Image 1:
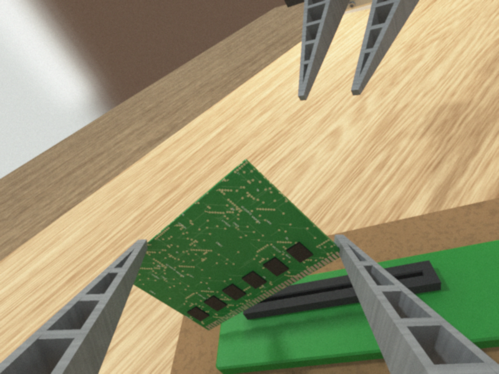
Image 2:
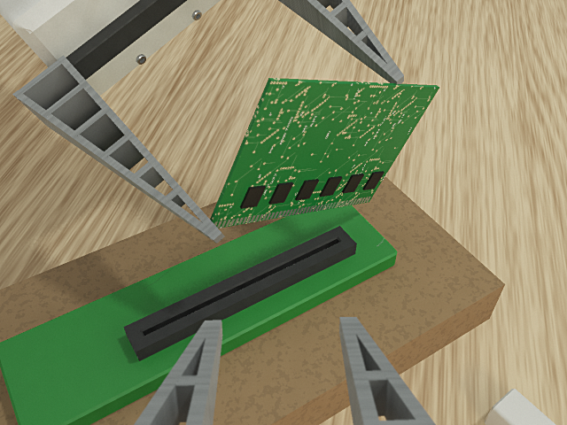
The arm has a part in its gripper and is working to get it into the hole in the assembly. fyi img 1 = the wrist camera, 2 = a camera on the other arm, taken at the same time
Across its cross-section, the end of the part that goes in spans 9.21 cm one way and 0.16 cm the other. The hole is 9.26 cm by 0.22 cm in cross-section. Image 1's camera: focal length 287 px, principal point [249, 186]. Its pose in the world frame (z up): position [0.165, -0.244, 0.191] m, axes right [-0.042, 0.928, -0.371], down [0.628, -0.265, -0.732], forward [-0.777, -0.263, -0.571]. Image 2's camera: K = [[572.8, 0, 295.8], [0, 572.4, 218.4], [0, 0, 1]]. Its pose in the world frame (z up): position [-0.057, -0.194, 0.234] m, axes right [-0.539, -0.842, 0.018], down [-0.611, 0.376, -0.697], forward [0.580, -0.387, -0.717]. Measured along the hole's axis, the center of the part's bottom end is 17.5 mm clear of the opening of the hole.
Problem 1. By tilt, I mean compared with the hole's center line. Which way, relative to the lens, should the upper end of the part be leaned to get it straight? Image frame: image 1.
Toward the lens

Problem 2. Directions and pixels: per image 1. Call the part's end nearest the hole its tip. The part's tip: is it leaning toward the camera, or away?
toward

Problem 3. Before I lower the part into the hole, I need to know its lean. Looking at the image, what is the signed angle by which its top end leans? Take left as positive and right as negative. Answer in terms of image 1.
19.3°

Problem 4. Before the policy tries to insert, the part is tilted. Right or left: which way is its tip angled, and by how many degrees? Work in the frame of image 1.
Right, 19.3 degrees

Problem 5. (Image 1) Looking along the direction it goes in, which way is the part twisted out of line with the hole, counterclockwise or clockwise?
It's twisted 3.4° counterclockwise out of line.

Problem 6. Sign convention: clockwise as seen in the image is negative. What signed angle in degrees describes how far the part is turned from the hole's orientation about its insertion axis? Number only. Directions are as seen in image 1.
3.4
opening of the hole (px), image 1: [331, 288]
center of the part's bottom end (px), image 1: [268, 296]
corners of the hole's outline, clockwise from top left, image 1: [254, 299], [418, 271], [420, 275], [254, 303]
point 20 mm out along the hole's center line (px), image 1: [322, 267]
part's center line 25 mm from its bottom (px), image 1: [234, 270]
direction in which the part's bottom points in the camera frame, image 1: [0.69, 0.63, 0.35]
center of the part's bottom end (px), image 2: [297, 213]
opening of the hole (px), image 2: [248, 282]
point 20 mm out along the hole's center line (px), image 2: [245, 250]
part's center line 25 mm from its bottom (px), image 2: [322, 167]
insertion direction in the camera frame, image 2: [-0.02, 0.70, 0.72]
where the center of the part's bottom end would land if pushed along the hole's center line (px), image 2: [297, 240]
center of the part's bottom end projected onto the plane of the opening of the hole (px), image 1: [279, 312]
